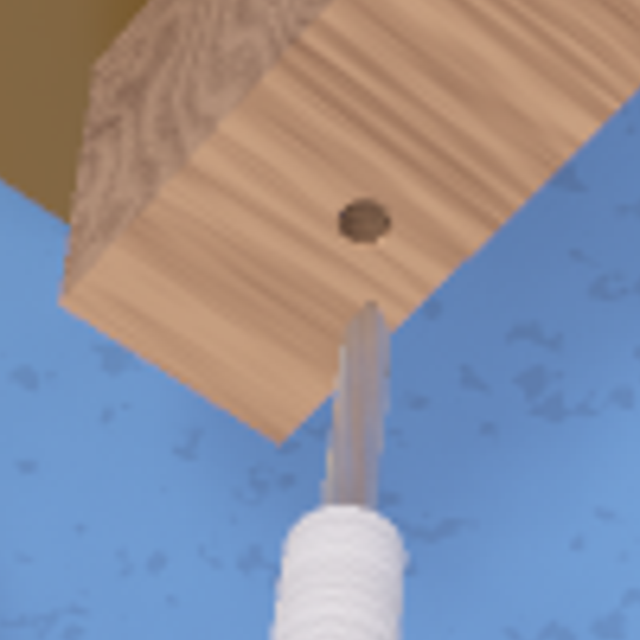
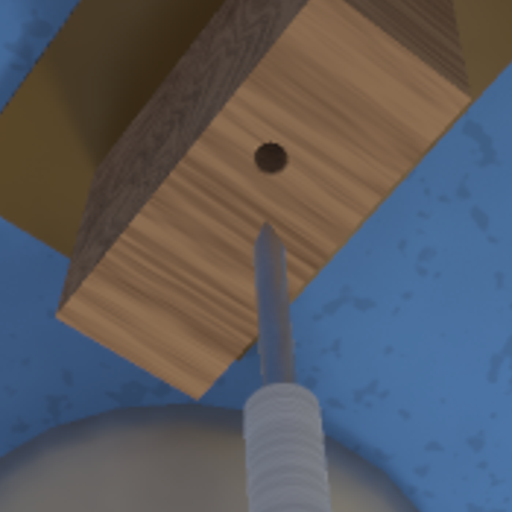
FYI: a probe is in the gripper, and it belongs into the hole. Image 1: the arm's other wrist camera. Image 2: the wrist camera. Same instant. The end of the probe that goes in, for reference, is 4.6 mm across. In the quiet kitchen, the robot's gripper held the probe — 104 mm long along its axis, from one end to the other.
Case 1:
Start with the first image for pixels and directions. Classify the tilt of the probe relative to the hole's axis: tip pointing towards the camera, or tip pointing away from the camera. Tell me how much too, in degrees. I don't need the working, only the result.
5 degrees away
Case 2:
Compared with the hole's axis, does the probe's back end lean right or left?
left
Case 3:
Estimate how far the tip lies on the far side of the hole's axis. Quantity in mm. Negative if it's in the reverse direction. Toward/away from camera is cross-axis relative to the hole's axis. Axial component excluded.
-1.7
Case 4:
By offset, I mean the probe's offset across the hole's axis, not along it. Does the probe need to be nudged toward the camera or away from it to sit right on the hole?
Away from it
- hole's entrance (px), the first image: (364, 224)
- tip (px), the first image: (370, 302)
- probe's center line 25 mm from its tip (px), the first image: (356, 443)
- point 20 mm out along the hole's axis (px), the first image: (368, 337)
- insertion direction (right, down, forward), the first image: [-0.05, -0.61, 0.79]
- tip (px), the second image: (266, 222)
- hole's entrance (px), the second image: (270, 158)
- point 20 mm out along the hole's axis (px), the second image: (266, 222)
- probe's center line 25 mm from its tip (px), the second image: (275, 328)
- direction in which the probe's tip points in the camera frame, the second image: [-0.12, -0.67, 0.73]
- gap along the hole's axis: 16.8 mm
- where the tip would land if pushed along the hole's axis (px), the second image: (269, 168)
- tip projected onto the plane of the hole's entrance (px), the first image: (366, 209)
